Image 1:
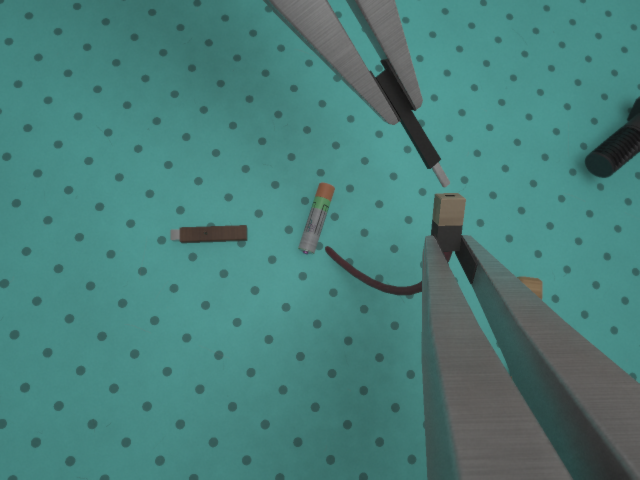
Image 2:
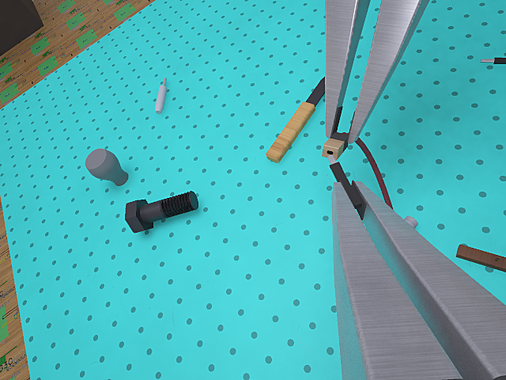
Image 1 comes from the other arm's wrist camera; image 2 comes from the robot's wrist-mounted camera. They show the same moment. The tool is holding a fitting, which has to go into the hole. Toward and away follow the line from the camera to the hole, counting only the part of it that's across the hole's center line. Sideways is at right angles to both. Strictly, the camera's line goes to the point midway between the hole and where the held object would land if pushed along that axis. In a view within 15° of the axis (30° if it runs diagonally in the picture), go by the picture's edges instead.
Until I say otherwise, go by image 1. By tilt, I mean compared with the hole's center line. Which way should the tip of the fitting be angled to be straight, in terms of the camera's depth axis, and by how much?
Toward the camera, 12.3°

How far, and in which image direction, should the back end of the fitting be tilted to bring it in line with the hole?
32.2° to the right

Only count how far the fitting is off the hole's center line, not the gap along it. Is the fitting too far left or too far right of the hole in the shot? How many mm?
Left, 2 mm
